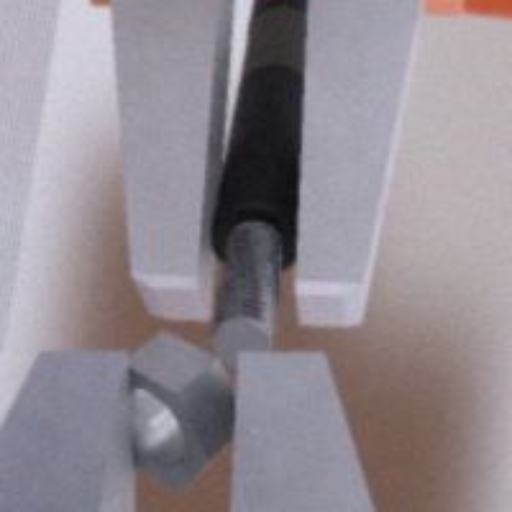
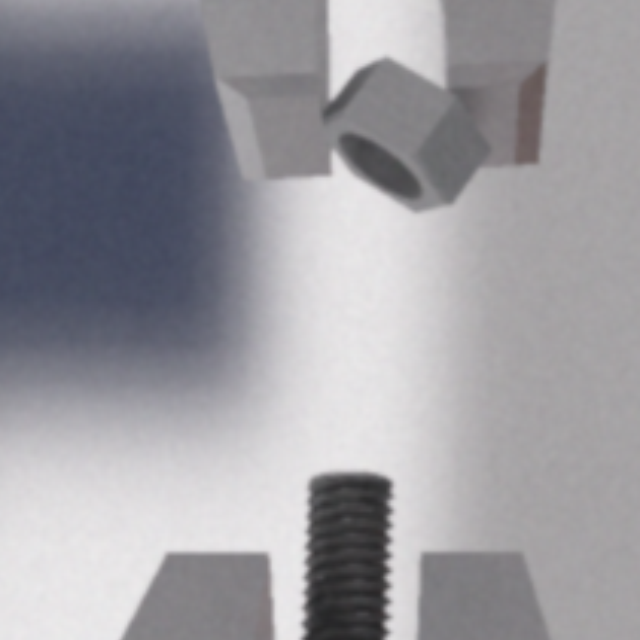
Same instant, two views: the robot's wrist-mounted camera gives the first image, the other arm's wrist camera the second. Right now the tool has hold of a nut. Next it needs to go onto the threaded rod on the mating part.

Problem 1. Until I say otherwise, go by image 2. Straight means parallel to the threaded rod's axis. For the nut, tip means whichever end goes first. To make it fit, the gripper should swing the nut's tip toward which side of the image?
Right

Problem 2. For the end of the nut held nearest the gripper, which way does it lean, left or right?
right

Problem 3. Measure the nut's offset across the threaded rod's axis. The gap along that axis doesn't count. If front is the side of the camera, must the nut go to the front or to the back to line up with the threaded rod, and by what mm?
To the back, 10 mm.

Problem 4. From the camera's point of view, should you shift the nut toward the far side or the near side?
The far side

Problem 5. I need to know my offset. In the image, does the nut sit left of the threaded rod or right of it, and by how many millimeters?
Right of it, 1 mm
